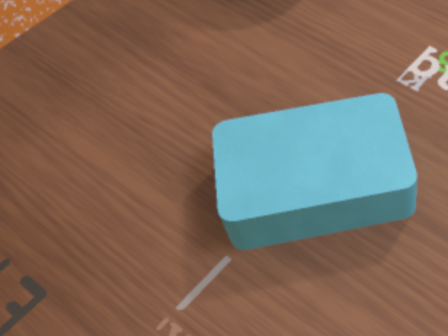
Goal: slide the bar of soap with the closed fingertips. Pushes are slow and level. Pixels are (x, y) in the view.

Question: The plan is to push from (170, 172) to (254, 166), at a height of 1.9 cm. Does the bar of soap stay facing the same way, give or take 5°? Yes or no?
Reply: Yes
